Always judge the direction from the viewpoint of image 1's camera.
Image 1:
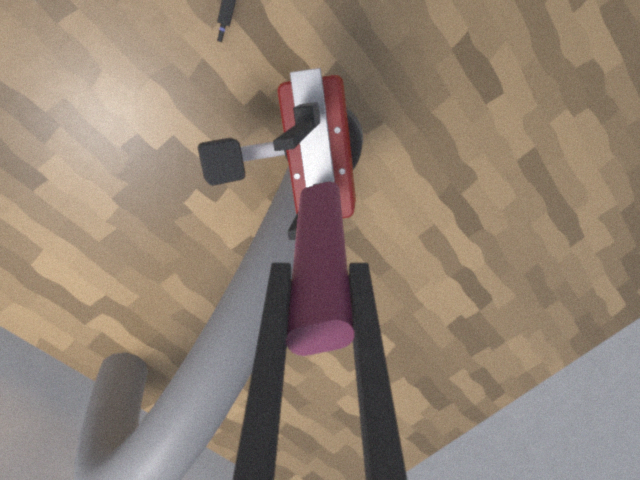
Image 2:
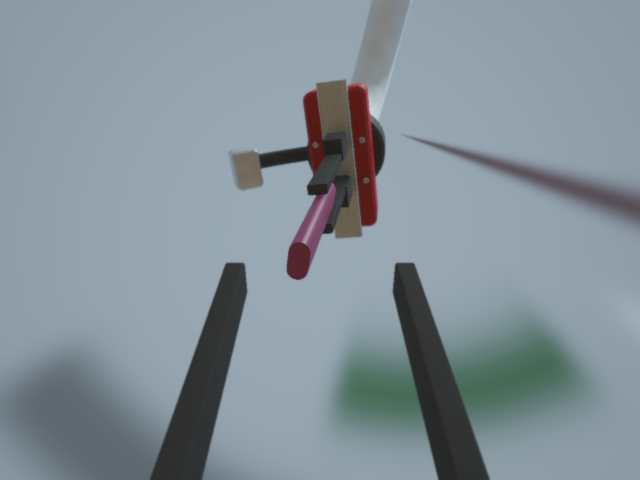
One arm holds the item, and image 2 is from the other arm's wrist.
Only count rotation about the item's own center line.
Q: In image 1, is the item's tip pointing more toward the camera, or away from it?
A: Away

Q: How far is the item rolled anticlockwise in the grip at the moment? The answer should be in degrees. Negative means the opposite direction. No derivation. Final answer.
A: 15
